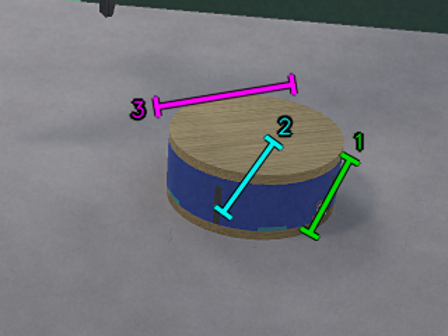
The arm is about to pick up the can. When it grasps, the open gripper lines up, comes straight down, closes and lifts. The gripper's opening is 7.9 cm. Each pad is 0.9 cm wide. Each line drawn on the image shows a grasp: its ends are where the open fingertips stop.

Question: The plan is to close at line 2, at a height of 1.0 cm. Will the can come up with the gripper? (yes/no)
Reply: no
